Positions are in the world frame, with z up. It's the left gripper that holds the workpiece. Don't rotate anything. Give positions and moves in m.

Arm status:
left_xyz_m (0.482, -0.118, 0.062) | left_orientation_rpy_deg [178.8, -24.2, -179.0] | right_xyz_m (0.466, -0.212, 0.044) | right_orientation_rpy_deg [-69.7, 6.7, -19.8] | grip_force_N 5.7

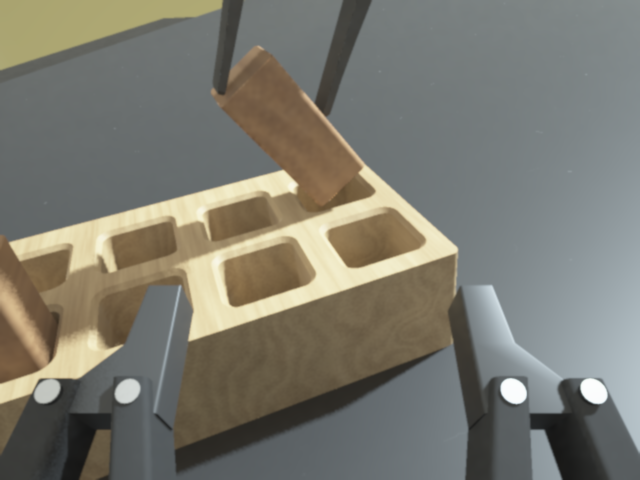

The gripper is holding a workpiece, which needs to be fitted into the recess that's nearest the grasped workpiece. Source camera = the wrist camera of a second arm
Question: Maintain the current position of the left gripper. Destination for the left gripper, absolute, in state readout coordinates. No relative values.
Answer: (0.482, -0.118, 0.062)
